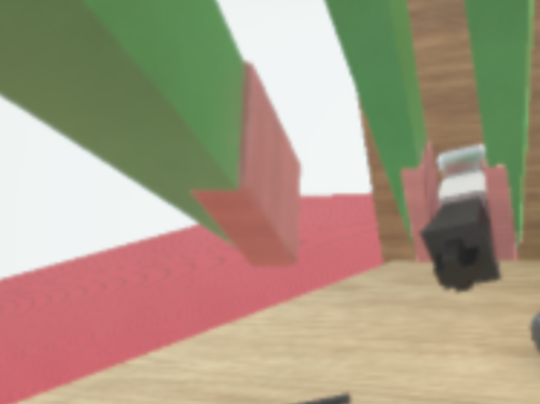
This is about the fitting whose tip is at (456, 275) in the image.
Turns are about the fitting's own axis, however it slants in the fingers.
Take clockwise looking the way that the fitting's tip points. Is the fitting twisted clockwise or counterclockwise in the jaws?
Clockwise
